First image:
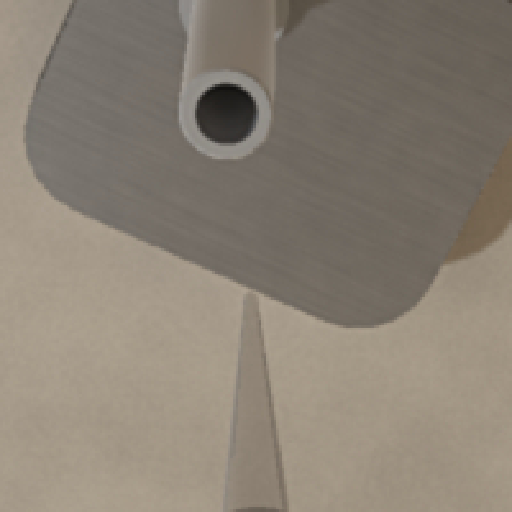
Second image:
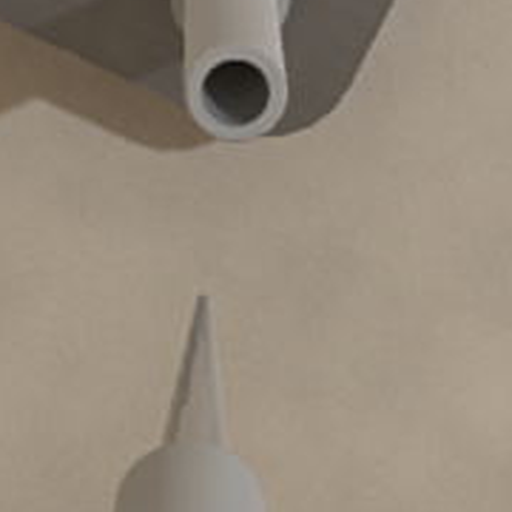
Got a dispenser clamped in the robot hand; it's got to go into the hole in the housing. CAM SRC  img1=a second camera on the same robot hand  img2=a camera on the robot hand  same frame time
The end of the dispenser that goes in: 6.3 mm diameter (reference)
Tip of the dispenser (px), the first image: (250, 298)
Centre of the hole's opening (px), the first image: (226, 114)
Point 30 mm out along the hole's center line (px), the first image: (220, 194)
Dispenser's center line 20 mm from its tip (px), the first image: (252, 387)
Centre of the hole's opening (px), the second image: (235, 93)
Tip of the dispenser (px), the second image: (203, 301)
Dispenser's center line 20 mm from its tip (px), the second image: (199, 370)
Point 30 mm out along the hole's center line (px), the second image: (239, 164)
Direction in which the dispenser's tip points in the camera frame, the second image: [-0.01, -0.32, 0.95]
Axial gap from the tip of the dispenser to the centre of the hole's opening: 67.2 mm
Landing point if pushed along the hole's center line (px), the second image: (202, 111)
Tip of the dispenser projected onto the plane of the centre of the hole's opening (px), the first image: (257, 96)
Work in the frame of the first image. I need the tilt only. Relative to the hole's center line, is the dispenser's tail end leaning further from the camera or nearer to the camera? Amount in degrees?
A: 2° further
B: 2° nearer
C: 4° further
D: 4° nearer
A
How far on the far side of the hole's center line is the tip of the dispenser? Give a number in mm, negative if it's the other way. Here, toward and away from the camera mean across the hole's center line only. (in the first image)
-2.4
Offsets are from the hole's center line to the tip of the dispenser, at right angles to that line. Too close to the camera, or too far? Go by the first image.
Too close.
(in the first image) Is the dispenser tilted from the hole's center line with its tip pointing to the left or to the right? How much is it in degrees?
1° left
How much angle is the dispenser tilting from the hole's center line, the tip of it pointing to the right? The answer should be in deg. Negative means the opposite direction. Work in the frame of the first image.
-1
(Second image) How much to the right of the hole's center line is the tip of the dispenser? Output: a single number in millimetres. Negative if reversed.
-3.8
